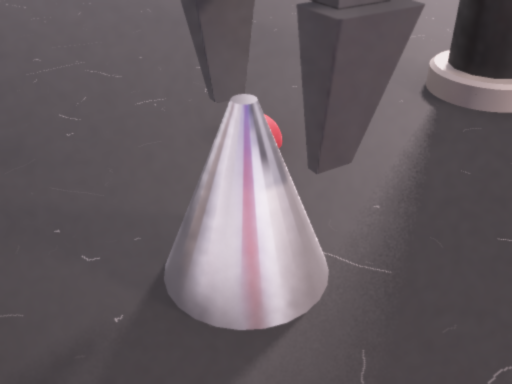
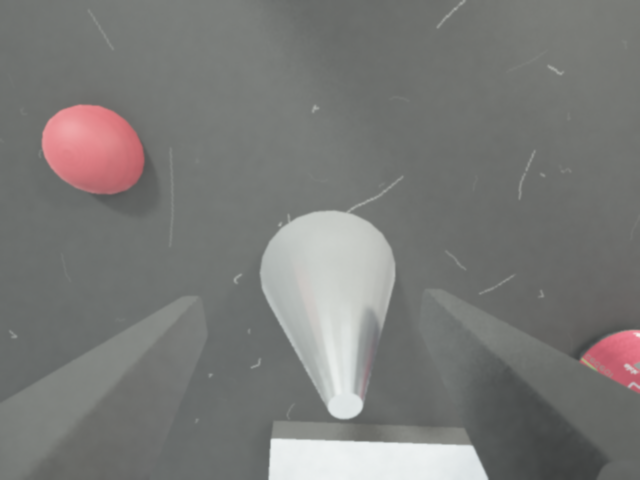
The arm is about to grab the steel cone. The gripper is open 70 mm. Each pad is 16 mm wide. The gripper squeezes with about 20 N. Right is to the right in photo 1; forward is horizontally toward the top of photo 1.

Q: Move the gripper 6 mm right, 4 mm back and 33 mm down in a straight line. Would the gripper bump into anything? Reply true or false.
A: false
